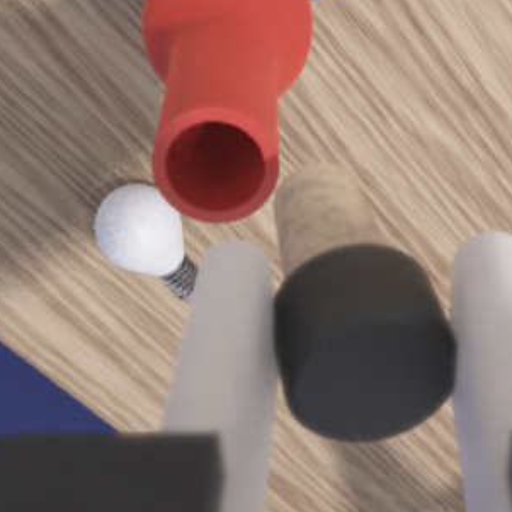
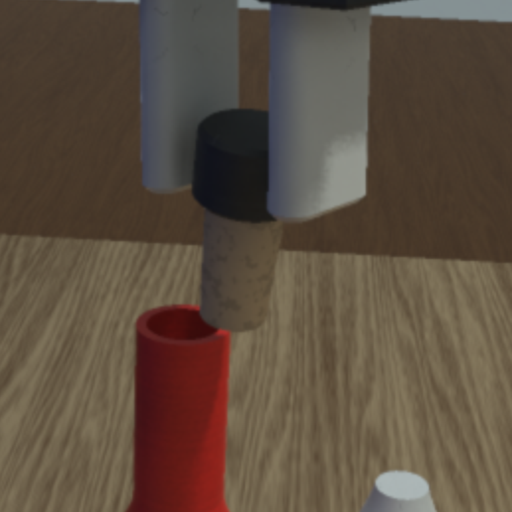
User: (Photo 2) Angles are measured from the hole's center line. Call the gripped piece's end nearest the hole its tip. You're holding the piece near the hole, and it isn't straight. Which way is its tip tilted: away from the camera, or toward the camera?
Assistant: away
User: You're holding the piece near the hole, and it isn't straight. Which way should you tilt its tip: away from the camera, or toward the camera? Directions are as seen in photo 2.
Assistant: toward
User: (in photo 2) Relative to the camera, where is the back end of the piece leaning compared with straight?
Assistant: Toward the camera
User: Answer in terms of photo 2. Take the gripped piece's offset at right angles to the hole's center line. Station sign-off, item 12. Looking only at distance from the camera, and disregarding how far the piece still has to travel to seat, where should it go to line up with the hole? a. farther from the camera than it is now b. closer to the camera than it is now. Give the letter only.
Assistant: a
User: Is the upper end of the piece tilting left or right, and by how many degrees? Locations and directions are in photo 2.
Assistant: Right, 4 degrees
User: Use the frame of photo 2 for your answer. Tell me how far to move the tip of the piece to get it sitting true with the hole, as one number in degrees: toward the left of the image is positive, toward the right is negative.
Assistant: -4°
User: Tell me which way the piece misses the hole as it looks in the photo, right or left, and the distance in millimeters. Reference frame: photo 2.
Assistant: Right, 9.4 millimeters
